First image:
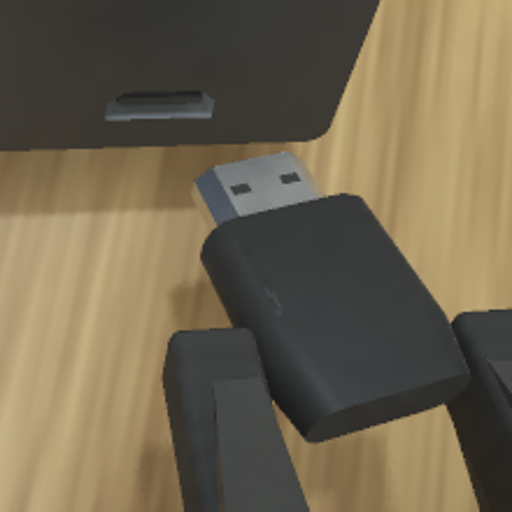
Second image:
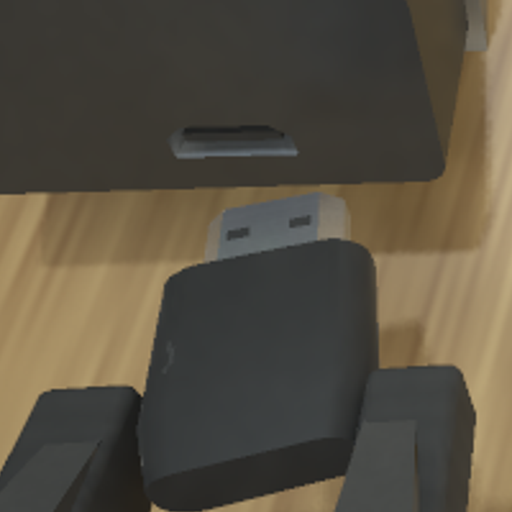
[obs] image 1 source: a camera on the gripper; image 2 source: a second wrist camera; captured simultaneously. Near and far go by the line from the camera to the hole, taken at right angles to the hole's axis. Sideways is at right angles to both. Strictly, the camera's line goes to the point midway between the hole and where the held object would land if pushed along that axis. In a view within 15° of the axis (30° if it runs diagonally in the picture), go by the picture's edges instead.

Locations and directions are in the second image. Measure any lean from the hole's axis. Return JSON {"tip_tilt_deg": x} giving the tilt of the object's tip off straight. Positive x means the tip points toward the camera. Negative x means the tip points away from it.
{"tip_tilt_deg": -6}

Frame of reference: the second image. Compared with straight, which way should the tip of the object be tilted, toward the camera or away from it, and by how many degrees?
Toward the camera, 6°

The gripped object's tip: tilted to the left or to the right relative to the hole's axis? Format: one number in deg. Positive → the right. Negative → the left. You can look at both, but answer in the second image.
-9

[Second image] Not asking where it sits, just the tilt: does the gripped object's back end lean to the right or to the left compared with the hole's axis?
right

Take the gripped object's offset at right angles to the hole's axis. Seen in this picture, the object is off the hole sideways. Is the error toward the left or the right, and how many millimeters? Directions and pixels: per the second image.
Toward the right, 7.4 mm

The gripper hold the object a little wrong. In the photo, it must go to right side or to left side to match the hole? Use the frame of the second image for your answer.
Left side
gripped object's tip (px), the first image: (246,170)
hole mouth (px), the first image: (160,105)
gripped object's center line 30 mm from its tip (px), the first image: (382,399)
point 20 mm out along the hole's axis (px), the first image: (188,226)
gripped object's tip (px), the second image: (278,212)
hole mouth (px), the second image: (230,141)
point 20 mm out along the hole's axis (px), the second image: (172,275)
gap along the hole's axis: 11.9 mm
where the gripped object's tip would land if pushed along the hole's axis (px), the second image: (304,138)
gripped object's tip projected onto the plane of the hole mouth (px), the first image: (225,103)
